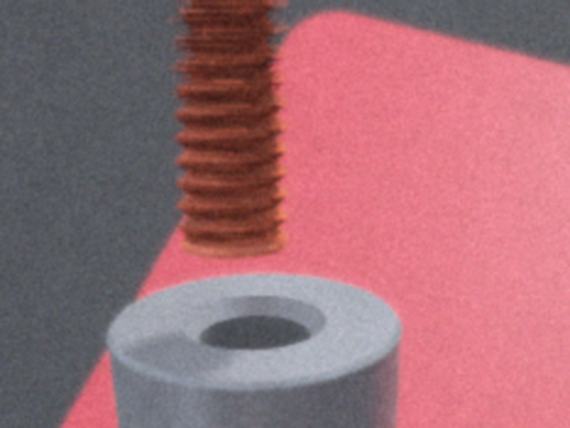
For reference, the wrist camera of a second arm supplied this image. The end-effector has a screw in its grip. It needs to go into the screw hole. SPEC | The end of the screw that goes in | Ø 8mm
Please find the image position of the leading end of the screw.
(233, 247)

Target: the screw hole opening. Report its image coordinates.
(254, 321)

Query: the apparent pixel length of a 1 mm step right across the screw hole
13.1

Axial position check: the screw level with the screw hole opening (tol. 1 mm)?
no

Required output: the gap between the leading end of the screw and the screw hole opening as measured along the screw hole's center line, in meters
0.0062 m

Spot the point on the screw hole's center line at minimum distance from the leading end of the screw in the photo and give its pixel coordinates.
(251, 239)

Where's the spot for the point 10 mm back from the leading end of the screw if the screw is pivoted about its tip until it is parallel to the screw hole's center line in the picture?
(226, 97)

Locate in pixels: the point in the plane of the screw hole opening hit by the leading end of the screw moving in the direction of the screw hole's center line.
(237, 330)

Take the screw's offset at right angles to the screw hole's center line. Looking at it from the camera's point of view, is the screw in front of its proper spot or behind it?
front

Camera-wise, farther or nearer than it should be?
Nearer

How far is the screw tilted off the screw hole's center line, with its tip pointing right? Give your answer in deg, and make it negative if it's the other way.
-1

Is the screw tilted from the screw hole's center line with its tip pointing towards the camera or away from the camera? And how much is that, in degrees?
towards, 6 deg

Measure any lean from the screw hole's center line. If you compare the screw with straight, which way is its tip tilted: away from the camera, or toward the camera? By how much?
Toward the camera, 6 degrees
